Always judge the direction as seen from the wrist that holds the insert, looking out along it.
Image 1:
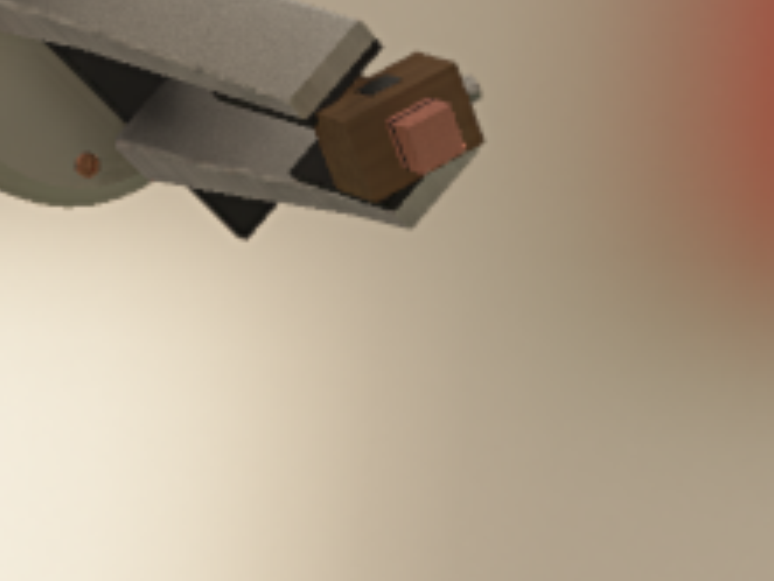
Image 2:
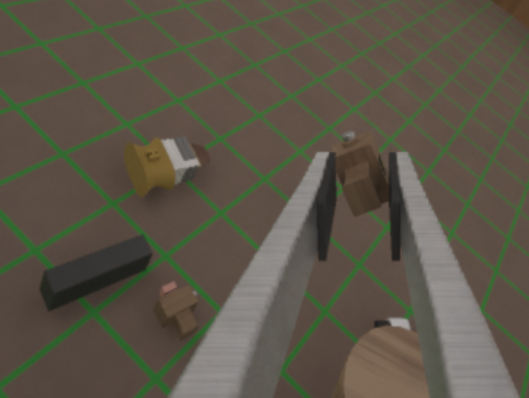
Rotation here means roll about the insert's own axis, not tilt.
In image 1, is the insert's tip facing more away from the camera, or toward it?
Toward
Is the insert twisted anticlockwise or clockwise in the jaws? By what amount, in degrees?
Anticlockwise, 22 deg
